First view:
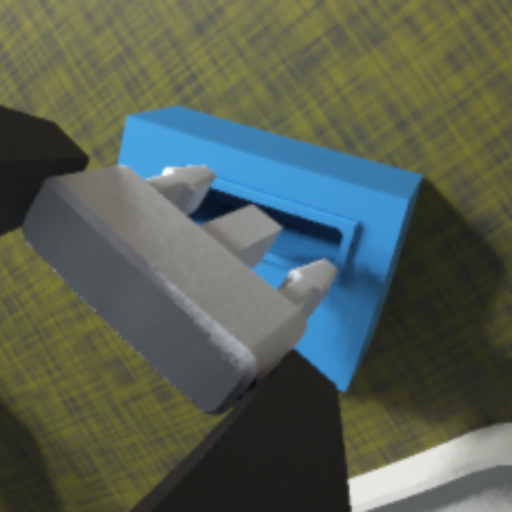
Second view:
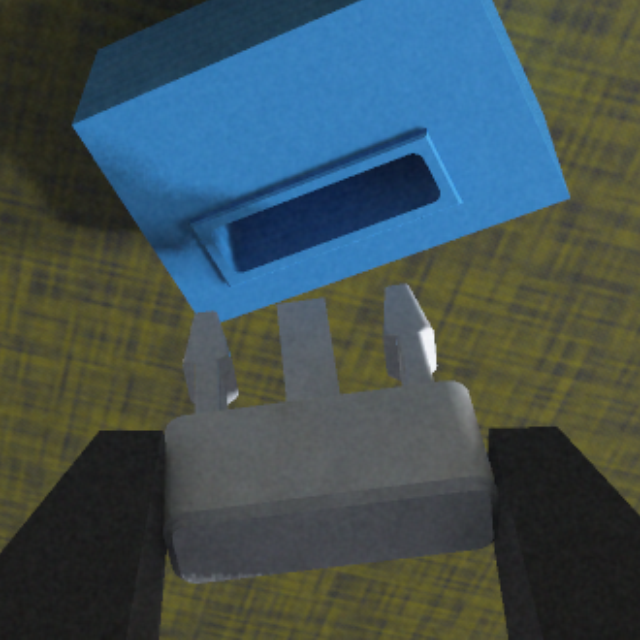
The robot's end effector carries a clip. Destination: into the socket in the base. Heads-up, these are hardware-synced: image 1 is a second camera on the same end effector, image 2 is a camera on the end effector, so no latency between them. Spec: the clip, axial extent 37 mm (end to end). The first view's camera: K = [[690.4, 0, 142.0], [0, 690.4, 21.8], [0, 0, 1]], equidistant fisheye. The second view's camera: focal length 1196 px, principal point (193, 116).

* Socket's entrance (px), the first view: (255, 225)
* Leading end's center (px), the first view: (256, 234)
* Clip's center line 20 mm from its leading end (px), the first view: (194, 264)
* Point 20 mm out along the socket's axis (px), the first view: (212, 256)
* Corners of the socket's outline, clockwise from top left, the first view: (183, 177), (344, 230), (331, 274), (173, 219)
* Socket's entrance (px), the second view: (323, 215)
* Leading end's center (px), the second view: (303, 321)
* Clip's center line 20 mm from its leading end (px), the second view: (318, 428)
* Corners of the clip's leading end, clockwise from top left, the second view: (193, 313), (408, 283), (413, 329), (203, 358)
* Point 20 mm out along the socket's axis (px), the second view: (324, 305)
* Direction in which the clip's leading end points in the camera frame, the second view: [0.00, -0.48, 0.88]
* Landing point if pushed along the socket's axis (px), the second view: (305, 250)
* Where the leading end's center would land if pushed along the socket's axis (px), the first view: (286, 211)
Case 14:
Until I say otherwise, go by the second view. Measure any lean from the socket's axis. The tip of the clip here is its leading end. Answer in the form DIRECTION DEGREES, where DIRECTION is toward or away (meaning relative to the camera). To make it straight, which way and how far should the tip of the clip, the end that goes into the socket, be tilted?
toward 2
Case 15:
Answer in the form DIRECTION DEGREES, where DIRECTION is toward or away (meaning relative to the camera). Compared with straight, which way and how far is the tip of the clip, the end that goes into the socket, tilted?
away 2
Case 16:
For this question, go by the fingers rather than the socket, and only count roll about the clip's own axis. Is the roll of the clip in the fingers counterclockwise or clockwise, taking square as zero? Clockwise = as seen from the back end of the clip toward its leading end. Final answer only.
Counterclockwise
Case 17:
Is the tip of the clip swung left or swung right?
It's swung left.
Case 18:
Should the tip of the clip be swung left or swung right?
It should be swung right.
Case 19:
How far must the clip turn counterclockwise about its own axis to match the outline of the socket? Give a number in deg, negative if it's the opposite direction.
18
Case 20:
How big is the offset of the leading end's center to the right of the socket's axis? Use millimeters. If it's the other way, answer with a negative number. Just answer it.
-2.6
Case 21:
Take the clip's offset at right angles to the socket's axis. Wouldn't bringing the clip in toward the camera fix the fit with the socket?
Yes
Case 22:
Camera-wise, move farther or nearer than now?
Nearer
